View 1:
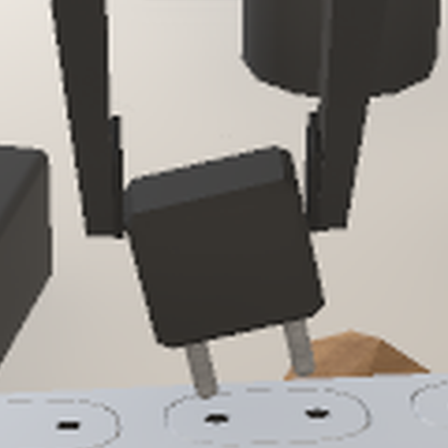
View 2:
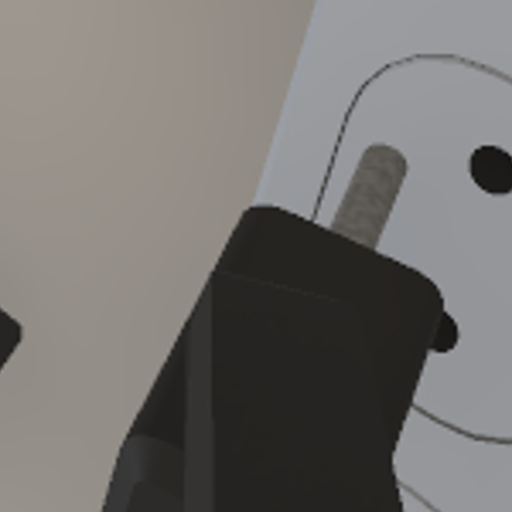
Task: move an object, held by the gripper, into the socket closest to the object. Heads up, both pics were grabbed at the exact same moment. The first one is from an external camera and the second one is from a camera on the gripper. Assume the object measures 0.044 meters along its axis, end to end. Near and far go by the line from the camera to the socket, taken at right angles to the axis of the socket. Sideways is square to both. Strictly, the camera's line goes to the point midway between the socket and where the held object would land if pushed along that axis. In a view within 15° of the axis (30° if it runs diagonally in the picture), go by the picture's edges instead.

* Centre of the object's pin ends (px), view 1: (256, 383)
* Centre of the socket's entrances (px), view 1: (267, 416)
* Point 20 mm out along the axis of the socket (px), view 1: (266, 313)
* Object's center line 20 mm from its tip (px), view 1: (234, 293)
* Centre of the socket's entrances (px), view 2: (463, 251)
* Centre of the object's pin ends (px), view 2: (360, 225)
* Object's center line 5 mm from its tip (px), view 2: (345, 261)
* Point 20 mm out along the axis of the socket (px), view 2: (378, 352)
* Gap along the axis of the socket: 3.5 mm
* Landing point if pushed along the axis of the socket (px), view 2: (375, 210)
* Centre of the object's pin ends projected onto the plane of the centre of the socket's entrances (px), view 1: (256, 400)
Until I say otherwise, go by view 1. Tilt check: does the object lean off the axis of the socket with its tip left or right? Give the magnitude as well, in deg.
11° right
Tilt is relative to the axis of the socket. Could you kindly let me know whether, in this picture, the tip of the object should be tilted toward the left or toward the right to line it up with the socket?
The tip should be tilted toward the left.
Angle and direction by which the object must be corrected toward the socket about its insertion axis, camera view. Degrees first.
3° counterclockwise
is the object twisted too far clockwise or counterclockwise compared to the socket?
clockwise
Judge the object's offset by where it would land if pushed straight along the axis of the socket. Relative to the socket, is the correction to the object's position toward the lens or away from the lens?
Toward the lens
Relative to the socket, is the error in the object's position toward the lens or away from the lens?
Away from the lens
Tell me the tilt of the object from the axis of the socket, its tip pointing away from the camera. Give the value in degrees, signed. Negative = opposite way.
13
